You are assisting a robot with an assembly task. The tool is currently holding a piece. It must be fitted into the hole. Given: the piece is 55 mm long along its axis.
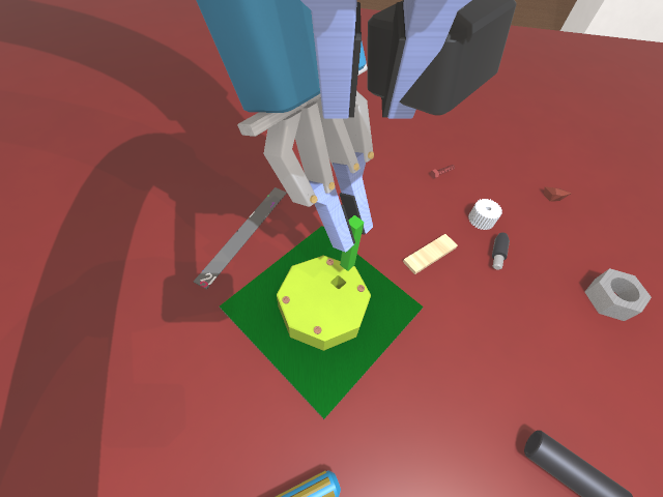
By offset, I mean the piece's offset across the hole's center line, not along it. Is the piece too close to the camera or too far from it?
Too far

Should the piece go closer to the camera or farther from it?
Closer

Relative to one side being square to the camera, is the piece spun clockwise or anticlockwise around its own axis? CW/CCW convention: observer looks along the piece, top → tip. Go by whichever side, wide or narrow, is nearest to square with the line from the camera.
clockwise
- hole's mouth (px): (338,281)
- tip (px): (347,264)
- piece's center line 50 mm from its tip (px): (354,226)
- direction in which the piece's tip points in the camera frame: [-0.06, 0.56, 0.82]
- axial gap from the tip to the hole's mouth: 19.8 mm
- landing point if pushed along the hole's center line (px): (345,276)
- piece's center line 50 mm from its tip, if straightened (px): (354,226)
